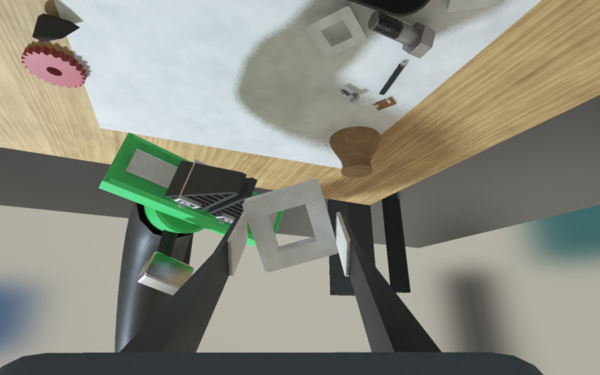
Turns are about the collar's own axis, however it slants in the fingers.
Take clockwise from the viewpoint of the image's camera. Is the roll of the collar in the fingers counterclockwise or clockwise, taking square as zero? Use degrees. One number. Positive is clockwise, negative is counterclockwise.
-16.5
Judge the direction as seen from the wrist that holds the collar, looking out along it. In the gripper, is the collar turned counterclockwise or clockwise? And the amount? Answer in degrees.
16.5 degrees counterclockwise
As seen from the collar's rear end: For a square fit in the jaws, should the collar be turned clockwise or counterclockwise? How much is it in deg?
16.5 degrees clockwise
